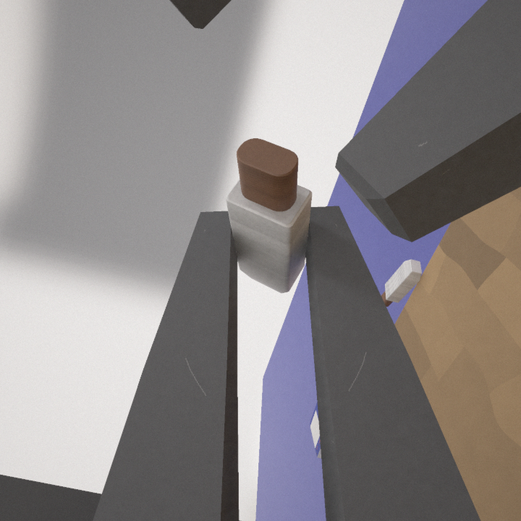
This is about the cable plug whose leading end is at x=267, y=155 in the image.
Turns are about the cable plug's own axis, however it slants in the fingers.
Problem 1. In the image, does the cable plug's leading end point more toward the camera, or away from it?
Toward
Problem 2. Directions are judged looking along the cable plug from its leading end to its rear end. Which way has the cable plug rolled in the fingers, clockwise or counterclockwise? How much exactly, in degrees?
Clockwise, 31°
